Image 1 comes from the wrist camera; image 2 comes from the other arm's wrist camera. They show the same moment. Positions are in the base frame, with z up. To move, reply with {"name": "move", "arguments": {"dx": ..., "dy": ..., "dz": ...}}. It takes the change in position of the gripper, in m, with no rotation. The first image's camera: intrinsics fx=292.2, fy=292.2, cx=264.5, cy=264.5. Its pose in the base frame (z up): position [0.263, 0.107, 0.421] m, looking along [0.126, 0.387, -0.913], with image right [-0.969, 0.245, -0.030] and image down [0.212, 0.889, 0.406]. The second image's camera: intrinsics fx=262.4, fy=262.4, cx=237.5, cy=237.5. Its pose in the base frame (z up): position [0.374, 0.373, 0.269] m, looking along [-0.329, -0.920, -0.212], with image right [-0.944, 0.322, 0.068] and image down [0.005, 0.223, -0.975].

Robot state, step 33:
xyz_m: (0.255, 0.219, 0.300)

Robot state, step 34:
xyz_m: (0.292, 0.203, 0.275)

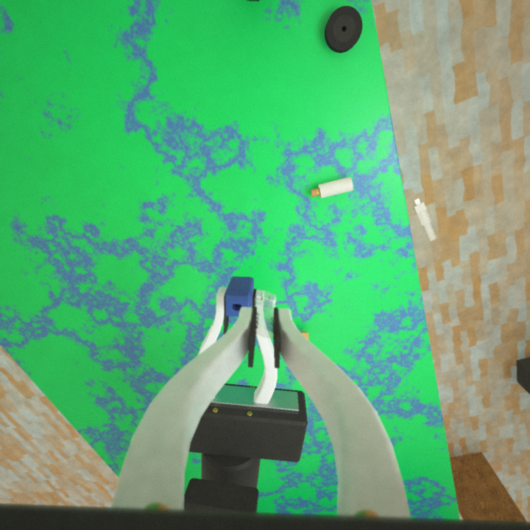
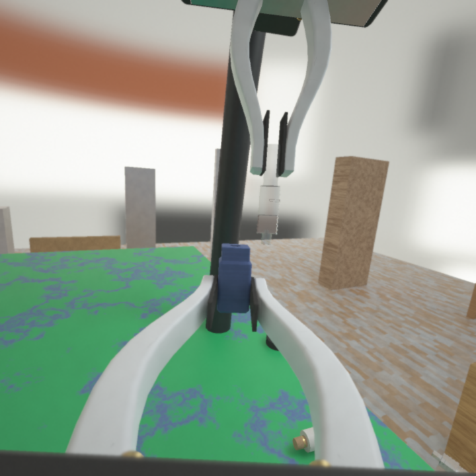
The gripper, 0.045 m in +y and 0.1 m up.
{"name": "move", "arguments": {"dx": 0.000, "dy": 0.045, "dz": 0.100}}

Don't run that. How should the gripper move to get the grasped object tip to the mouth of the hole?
{"name": "move", "arguments": {"dx": 0.024, "dy": 0.006, "dz": 0.001}}

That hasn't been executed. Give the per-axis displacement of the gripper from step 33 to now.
(0.037, -0.016, -0.025)
